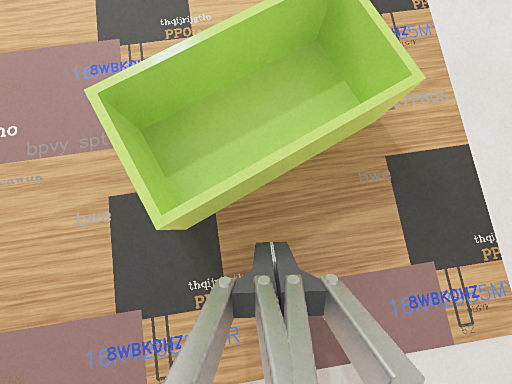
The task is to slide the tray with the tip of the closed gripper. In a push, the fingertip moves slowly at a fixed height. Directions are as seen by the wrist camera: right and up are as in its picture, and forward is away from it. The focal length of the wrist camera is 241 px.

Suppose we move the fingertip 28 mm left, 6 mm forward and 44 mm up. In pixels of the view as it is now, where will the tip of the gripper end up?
[219, 169]

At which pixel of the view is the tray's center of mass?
[256, 112]

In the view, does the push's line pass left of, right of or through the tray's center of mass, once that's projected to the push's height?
Left of it

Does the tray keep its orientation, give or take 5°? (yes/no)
no
